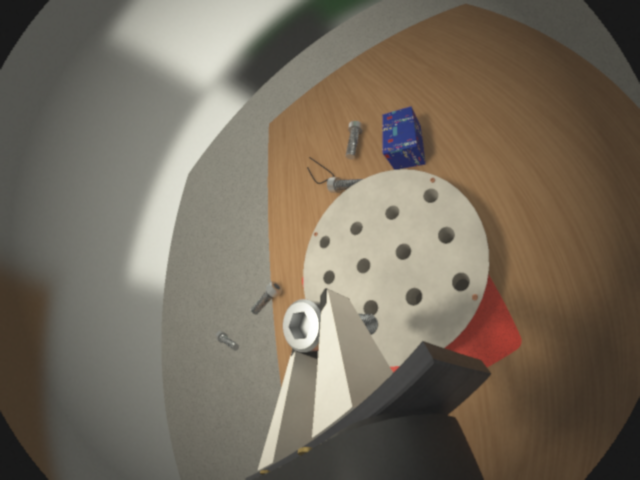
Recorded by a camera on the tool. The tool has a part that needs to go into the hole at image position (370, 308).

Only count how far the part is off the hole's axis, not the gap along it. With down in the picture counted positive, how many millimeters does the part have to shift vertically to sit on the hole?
-17 mm
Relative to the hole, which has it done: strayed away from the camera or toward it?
toward
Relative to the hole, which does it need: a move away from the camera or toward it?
away
